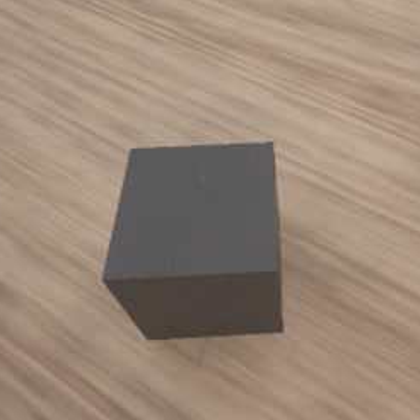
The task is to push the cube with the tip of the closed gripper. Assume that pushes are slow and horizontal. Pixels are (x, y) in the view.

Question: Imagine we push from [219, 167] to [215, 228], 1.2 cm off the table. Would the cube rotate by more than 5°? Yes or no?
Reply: No
